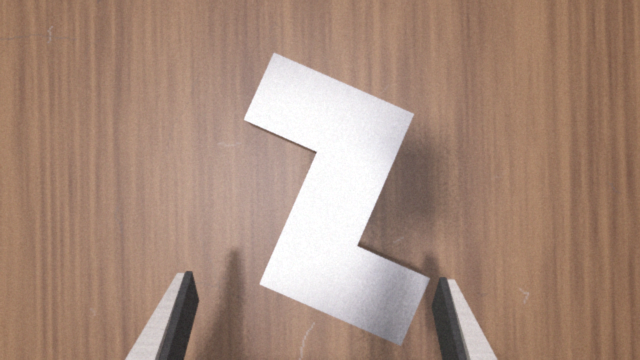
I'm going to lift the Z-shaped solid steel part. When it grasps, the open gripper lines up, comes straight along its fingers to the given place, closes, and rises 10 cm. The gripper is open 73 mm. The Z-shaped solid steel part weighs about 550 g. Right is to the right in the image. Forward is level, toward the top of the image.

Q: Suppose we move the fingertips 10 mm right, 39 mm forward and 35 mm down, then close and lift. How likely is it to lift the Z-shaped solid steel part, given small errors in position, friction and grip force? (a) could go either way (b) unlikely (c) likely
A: a
